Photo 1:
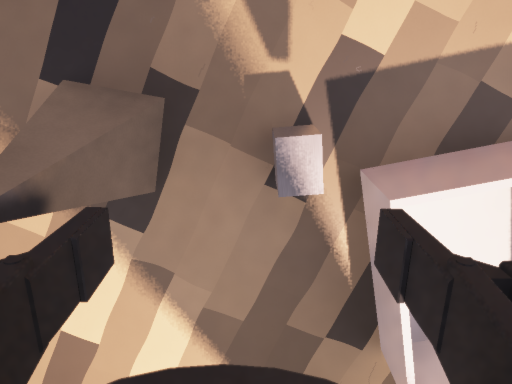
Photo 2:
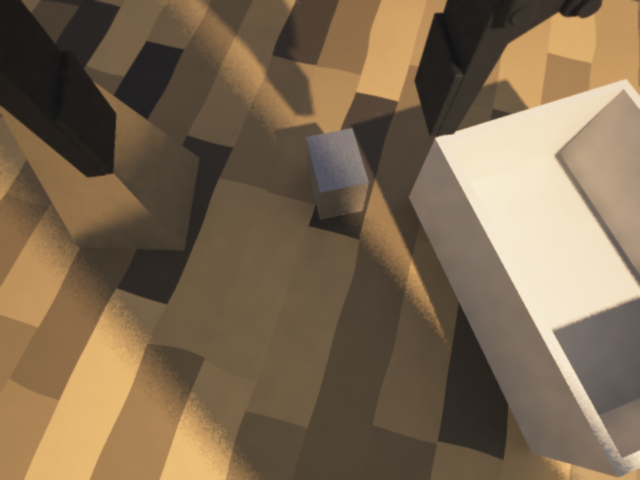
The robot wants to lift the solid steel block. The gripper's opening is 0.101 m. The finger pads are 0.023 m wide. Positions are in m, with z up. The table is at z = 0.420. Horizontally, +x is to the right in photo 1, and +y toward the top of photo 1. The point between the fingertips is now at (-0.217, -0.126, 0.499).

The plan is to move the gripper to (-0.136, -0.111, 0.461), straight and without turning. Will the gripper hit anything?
Yes.

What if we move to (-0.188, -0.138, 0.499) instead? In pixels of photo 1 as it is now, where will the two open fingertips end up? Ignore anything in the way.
(190, 263) and (447, 264)

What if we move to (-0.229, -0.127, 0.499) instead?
(81, 239) and (345, 240)

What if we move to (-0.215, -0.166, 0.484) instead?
(137, 303) and (361, 304)

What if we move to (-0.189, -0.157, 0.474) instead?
(197, 274) and (413, 274)

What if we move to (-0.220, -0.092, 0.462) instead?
(125, 130) and (352, 131)

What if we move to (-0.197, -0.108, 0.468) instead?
(175, 168) and (404, 169)

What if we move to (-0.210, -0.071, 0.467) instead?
(139, 82) and (382, 84)
